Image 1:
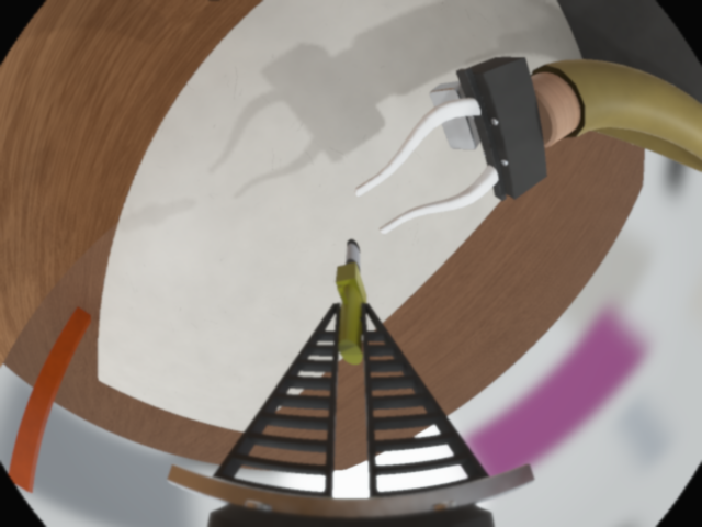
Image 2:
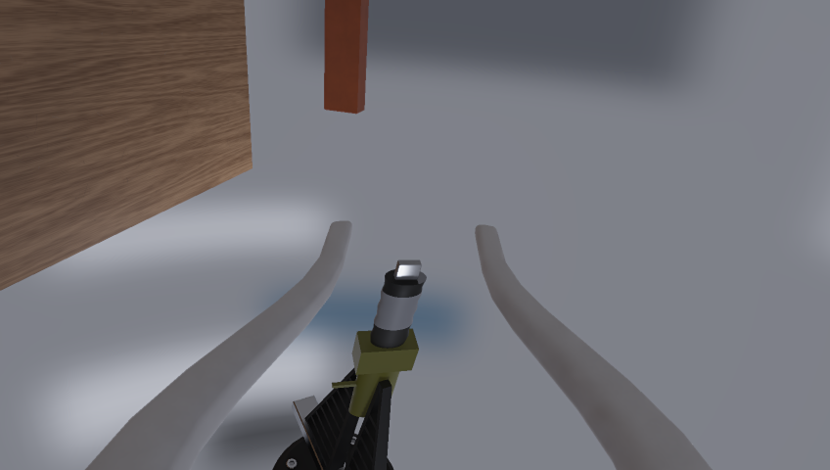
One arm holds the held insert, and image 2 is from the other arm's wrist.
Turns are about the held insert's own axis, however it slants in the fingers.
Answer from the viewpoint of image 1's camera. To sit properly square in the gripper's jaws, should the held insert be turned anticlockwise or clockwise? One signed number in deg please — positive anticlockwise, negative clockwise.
-16
